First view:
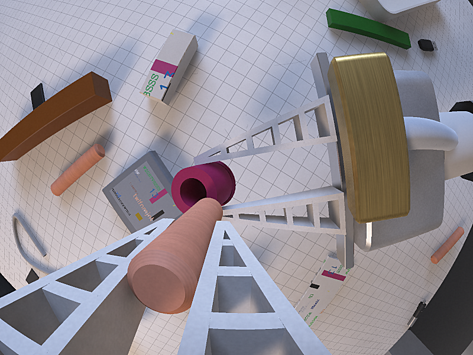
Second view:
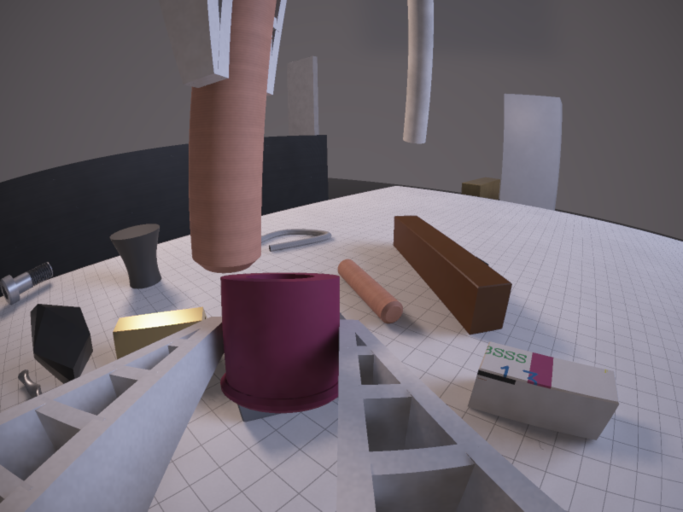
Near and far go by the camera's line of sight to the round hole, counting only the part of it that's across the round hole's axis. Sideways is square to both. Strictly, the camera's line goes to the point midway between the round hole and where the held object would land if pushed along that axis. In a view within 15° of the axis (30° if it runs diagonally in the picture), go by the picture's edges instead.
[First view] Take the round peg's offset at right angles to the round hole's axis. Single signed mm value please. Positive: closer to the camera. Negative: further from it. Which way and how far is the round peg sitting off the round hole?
4.1

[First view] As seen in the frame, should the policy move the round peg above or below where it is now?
Above

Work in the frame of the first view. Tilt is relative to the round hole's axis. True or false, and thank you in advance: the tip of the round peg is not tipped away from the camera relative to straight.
False

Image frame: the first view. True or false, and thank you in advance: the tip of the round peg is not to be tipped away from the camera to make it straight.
True
